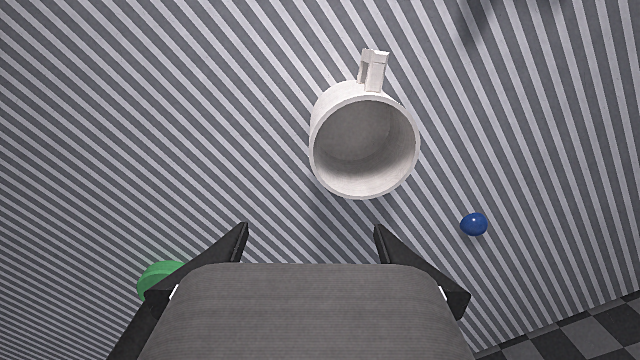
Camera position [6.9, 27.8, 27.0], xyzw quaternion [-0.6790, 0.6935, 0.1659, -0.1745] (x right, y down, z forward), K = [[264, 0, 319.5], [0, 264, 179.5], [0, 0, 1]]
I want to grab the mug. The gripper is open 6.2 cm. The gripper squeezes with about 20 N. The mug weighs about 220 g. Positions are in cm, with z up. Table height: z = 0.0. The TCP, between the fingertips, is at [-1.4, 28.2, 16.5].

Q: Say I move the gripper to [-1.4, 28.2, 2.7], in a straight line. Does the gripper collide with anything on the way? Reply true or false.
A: true

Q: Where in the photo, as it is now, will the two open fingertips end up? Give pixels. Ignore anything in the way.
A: [280, 136] and [345, 138]

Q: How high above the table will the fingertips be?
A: 2.7 cm
